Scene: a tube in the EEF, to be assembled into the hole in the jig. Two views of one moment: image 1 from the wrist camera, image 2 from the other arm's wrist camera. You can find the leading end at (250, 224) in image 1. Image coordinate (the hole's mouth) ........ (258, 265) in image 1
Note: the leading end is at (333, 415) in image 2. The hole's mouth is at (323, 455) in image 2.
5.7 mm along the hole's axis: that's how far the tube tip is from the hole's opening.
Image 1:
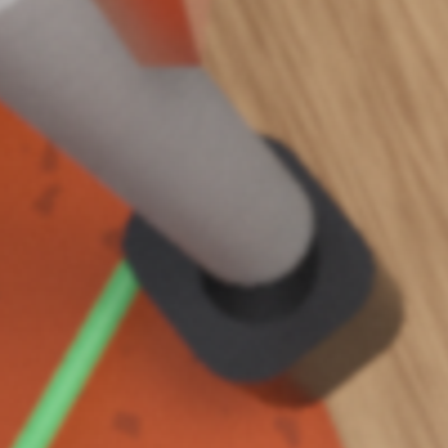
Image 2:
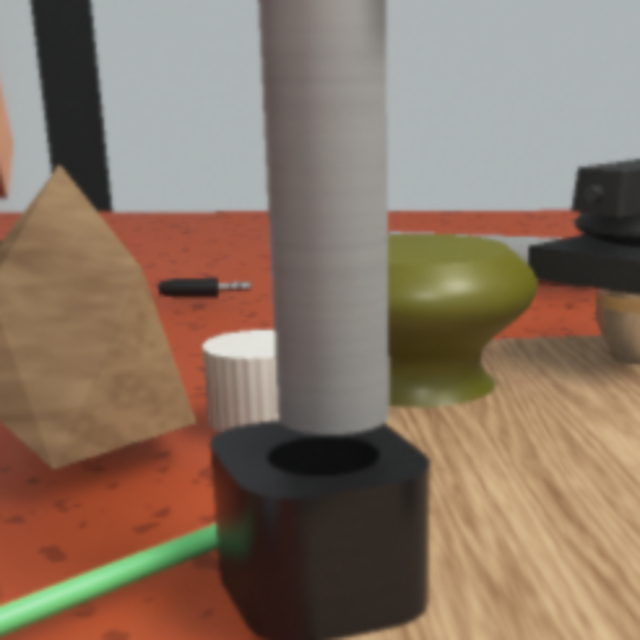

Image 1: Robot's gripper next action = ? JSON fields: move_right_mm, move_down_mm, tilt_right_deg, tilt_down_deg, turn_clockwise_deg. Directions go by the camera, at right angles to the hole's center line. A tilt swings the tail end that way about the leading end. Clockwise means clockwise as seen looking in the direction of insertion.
{"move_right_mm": -0.1, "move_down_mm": 5.4, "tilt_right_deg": 0, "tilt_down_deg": 0, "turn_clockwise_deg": 0}
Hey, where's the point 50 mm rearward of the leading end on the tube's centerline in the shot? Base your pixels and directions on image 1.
(132, 105)
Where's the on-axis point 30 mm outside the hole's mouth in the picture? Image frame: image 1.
(198, 209)
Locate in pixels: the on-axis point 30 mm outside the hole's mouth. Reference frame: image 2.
(318, 288)
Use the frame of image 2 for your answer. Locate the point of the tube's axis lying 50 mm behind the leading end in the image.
(325, 125)
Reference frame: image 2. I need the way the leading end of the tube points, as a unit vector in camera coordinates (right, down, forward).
[0.02, 0.93, 0.38]
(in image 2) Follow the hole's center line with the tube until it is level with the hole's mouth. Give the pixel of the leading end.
(334, 445)
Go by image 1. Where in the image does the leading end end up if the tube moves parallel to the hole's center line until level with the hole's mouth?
(261, 234)
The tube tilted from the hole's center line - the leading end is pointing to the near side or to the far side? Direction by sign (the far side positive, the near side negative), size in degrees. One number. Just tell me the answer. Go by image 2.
0.0
